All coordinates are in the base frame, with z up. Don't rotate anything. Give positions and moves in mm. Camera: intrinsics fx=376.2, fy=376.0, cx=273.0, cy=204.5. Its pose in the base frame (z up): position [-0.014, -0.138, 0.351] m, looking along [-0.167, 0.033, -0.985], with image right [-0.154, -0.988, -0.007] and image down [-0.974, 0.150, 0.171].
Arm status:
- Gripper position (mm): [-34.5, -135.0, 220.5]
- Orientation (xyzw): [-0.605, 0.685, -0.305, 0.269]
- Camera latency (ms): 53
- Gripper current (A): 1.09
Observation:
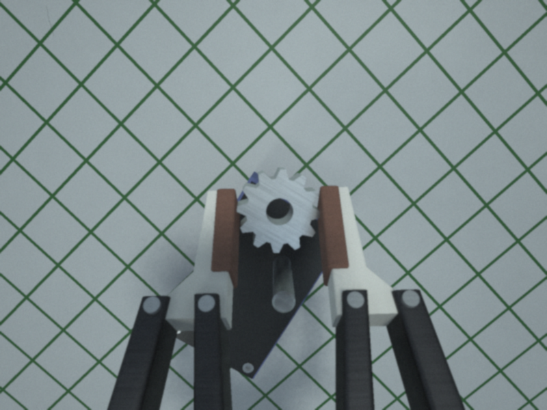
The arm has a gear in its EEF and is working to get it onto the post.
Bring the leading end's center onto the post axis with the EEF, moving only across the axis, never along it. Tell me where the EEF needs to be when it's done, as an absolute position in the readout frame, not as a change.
[-72.3, -131.8, 220.5]

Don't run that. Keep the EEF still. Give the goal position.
[-34.5, -135.0, 220.5]

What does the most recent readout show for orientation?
[-0.605, 0.685, -0.305, 0.269]
